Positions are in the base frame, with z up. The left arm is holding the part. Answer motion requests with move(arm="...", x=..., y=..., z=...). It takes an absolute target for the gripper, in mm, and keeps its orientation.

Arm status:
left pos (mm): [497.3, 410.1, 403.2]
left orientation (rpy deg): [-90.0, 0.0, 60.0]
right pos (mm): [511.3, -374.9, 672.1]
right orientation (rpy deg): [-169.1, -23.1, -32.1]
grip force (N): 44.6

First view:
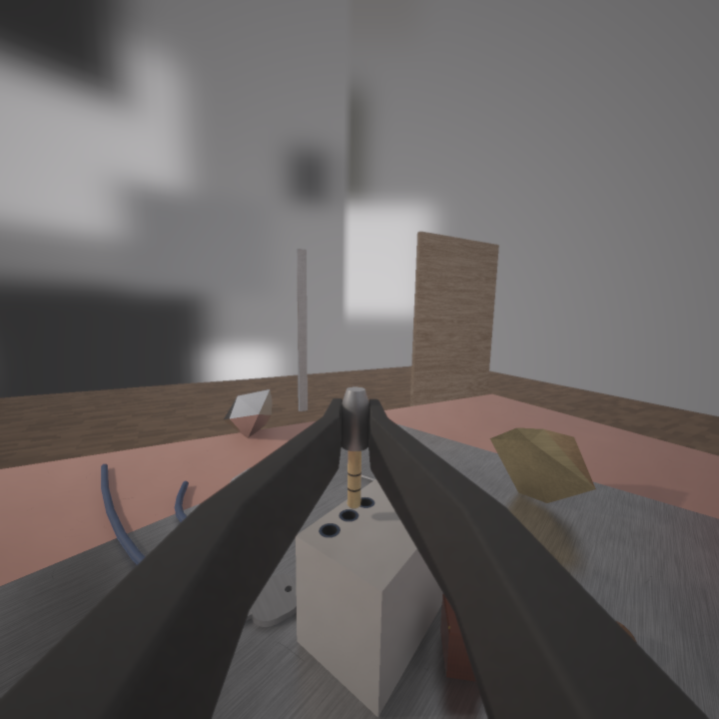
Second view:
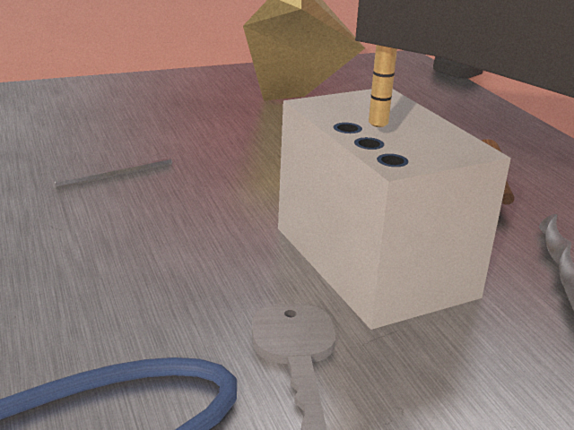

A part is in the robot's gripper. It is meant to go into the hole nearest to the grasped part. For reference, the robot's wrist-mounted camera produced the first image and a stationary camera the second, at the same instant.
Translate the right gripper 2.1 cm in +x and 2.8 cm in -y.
move(arm="right", x=532.3, y=-402.9, z=672.1)
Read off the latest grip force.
44.6 N
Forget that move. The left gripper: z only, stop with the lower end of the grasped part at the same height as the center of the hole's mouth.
move(arm="left", x=497.3, y=410.1, z=397.3)
